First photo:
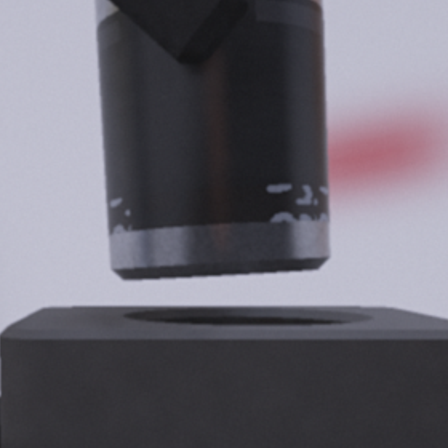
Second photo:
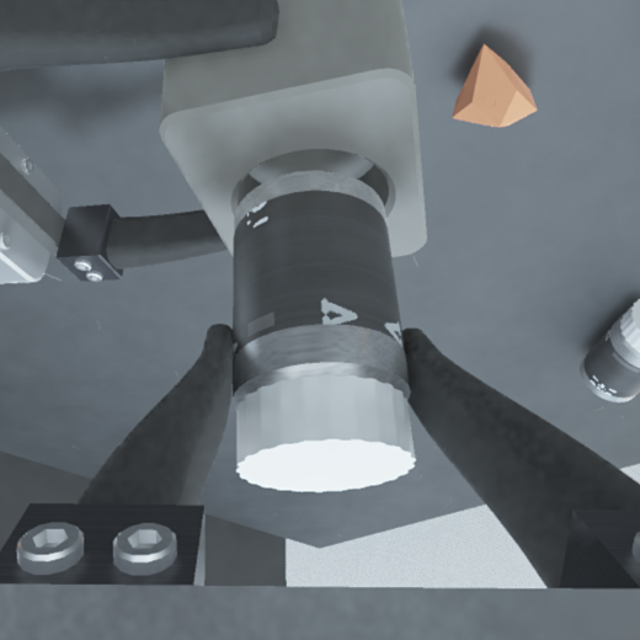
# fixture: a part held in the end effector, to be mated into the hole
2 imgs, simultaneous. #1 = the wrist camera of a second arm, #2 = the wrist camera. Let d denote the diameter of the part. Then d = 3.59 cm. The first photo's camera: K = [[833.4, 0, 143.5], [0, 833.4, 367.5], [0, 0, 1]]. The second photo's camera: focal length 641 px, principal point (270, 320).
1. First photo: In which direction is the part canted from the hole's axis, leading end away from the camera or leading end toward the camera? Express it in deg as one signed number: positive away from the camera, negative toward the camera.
-0.9
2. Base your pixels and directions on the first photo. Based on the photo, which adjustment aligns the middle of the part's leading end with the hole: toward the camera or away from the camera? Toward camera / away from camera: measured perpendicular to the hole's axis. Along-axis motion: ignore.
Away
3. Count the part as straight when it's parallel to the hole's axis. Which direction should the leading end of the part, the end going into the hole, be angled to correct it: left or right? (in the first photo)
left
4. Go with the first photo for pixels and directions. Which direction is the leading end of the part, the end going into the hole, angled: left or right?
right
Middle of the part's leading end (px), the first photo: (219, 275)
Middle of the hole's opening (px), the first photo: (246, 315)
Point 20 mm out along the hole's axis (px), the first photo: (248, 192)
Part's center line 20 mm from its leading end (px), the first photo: (214, 151)
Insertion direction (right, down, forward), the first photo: [0.00, 0.99, 0.13]
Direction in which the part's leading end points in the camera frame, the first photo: [0.06, 0.99, 0.11]
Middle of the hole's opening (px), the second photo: (312, 204)
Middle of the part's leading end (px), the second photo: (308, 216)
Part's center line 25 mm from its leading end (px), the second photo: (314, 306)
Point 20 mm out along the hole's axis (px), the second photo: (316, 274)
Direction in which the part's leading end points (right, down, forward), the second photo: [-0.02, -0.87, 0.49]
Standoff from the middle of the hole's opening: 6.6 mm
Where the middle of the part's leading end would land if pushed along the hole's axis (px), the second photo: (307, 194)
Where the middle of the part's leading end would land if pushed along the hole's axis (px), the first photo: (219, 315)
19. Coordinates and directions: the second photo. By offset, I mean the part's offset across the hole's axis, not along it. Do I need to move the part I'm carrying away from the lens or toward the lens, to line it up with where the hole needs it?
I need to move it away from the lens.
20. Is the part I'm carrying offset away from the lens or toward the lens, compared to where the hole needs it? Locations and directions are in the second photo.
It's offset toward the lens.
